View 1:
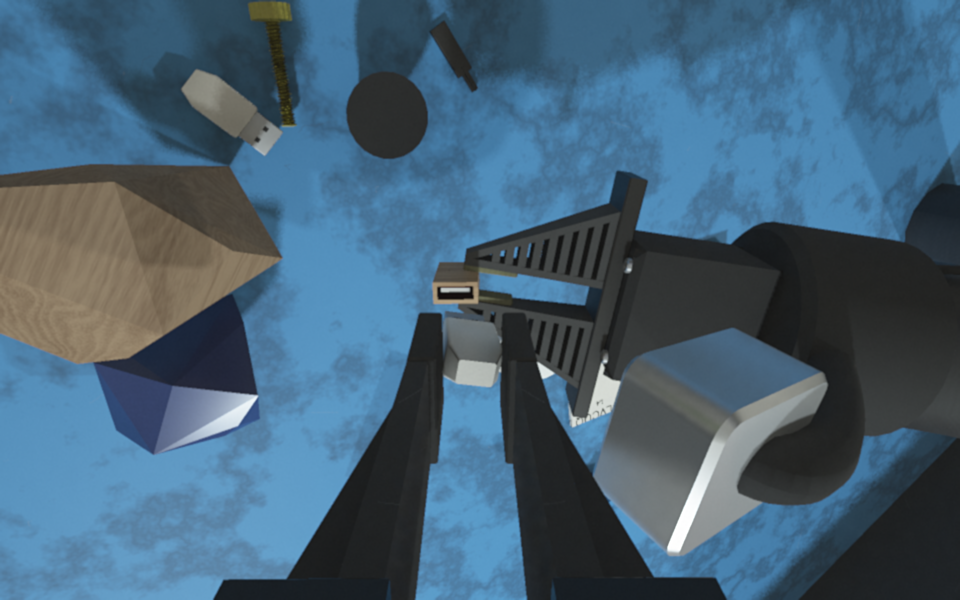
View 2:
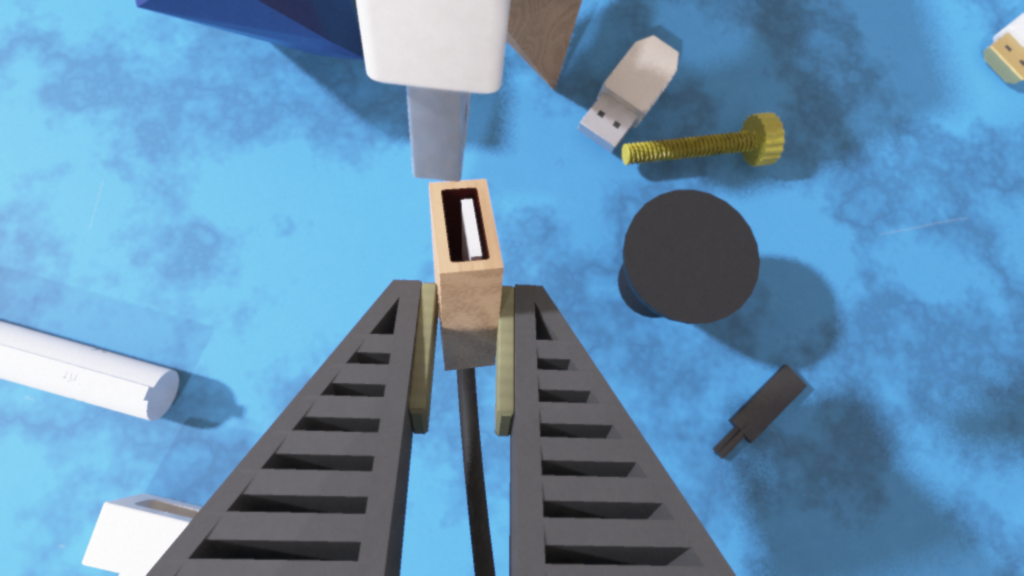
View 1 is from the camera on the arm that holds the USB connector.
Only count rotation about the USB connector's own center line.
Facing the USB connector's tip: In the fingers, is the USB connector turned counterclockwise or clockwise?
counterclockwise
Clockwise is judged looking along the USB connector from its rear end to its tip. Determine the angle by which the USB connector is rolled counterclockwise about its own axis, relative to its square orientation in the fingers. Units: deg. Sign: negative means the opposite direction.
-10
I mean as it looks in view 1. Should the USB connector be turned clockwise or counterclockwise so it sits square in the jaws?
counterclockwise
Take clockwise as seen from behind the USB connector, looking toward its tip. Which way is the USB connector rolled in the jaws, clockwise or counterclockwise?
clockwise
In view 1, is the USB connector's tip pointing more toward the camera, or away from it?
away
